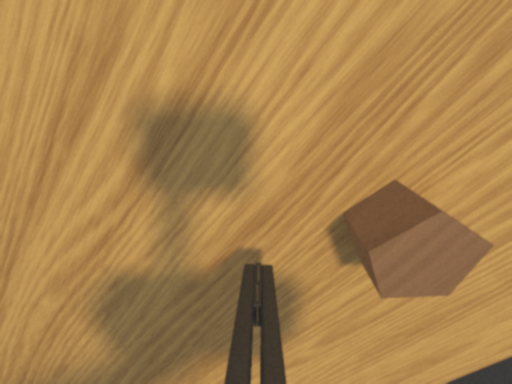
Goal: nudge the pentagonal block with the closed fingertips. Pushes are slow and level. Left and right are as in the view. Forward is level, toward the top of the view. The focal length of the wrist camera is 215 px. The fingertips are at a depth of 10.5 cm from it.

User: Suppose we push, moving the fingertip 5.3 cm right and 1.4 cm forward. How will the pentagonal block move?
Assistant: It slides along with almost no turn.

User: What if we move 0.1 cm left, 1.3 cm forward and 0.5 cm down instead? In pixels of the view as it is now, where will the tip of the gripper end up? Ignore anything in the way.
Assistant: (257, 243)

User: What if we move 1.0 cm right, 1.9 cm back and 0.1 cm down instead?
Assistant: (277, 297)

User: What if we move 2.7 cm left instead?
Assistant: (203, 271)
